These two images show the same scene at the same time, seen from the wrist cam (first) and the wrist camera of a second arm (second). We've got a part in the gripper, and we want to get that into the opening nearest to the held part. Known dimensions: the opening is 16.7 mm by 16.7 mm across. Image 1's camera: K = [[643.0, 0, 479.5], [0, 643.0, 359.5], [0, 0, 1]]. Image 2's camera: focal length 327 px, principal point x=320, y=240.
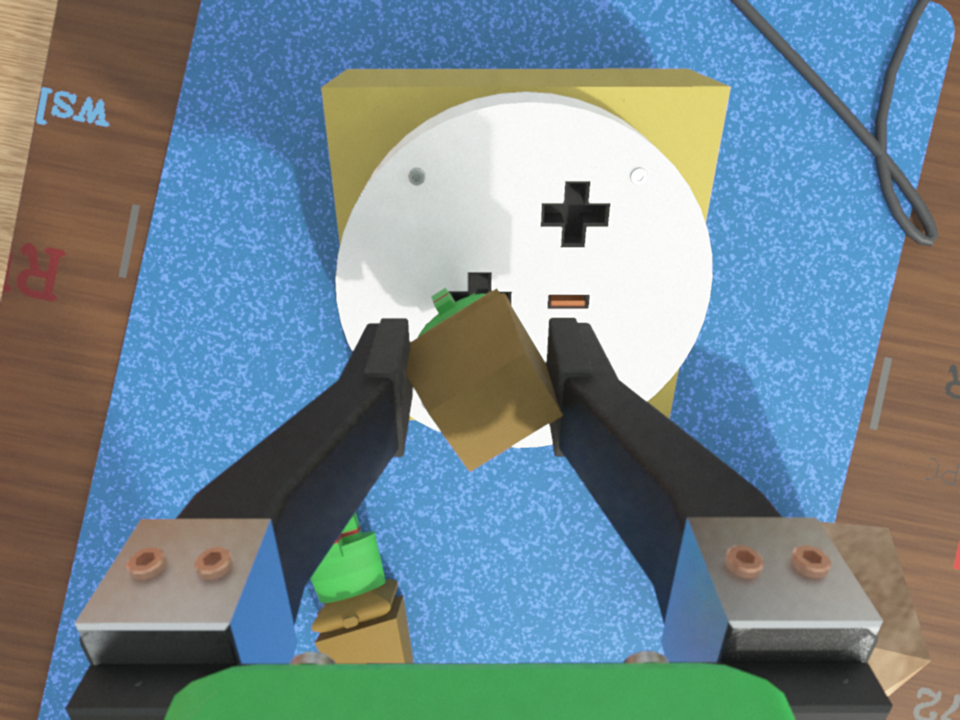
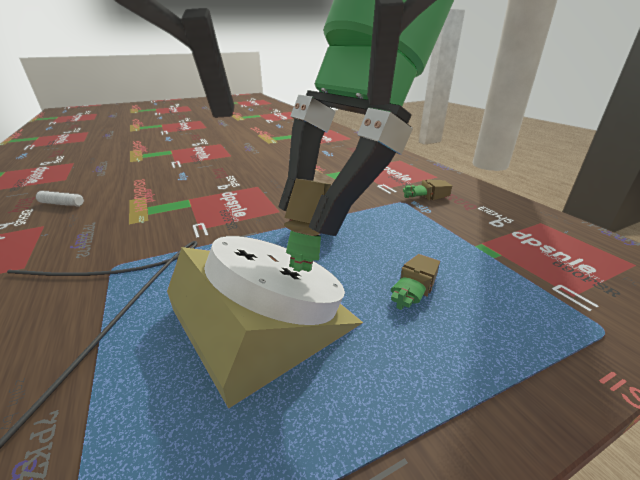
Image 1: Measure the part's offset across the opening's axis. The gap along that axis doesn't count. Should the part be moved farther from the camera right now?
No
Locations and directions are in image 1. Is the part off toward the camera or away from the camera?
away from the camera
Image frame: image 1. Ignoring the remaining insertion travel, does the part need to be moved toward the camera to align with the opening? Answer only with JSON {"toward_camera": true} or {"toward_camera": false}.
{"toward_camera": true}
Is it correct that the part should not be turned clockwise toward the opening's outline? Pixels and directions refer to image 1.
No
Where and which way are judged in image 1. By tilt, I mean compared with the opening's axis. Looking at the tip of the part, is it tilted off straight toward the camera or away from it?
Away
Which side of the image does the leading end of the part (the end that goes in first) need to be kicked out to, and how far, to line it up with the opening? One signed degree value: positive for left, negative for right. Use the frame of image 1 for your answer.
-9°
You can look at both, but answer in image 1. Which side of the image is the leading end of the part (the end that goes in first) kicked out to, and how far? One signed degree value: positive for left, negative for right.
9°
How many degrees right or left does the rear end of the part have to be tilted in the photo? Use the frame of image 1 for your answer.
9° left.
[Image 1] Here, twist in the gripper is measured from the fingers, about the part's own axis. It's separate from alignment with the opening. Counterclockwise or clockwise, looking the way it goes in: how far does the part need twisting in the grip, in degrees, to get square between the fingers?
clockwise, 31 degrees
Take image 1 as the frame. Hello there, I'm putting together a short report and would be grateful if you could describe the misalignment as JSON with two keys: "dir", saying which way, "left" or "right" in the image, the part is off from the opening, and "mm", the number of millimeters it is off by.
{"dir": "left", "mm": 7.4}
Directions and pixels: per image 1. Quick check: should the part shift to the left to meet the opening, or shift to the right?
It should shift to the right.
